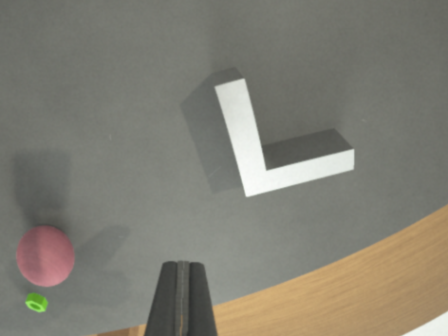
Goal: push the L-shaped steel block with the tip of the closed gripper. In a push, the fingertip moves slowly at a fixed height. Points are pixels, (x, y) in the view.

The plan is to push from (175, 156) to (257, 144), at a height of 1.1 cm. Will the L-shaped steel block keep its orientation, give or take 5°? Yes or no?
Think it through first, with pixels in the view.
In the view, it goes mostly right.
The center of mass is at (272, 143).
The push's line passes through the center of mass.
Pushing right, through the center of mass, slides it with almost no turn.
Answer: Yes
